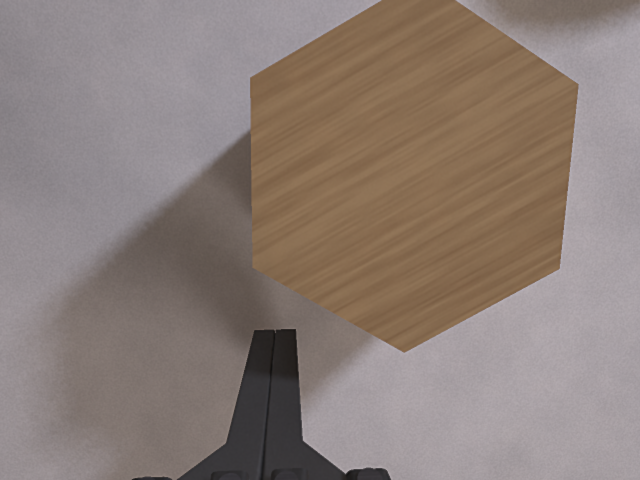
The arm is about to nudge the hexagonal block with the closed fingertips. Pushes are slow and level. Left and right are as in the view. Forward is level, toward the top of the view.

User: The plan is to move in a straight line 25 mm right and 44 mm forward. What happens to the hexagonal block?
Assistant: It slides along with almost no turn.
